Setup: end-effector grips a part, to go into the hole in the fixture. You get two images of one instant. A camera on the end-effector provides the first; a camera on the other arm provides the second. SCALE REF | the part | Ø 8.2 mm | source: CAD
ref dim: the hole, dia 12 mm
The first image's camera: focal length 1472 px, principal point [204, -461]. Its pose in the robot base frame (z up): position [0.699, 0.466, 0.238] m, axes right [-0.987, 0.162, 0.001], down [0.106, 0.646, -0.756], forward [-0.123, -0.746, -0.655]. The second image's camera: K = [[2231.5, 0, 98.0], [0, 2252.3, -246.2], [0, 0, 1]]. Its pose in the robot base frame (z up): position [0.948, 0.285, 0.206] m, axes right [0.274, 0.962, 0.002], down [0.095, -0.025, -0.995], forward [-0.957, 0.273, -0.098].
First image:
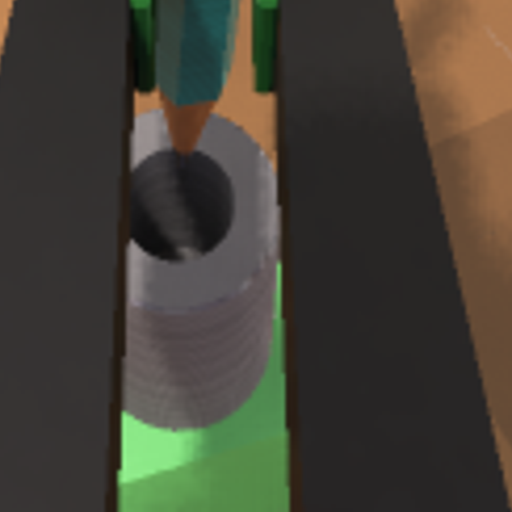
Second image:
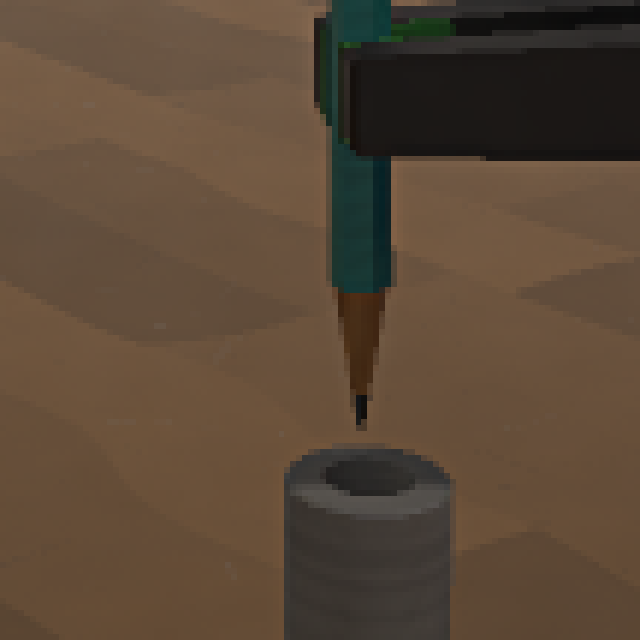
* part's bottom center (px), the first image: [182, 164]
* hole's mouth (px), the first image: [177, 203]
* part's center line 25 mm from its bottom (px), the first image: [193, 32]
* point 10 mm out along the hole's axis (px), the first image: [176, 156]
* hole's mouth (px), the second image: [368, 477]
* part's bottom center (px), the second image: [360, 428]
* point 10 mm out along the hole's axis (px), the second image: [369, 402]
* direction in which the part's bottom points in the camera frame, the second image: [0.01, 1.00, 0.05]
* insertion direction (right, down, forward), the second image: [0.00, 1.00, 0.10]
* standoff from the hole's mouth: 6.4 mm
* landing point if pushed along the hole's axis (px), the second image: [360, 476]
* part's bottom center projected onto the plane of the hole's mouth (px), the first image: [182, 193]
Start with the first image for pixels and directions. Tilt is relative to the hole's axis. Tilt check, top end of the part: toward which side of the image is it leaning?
Right
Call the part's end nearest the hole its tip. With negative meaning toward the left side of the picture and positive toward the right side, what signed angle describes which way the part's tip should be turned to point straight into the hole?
+3°
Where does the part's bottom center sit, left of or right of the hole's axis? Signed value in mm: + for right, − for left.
0.5
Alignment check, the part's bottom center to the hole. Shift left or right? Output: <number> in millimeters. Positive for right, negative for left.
-0.5
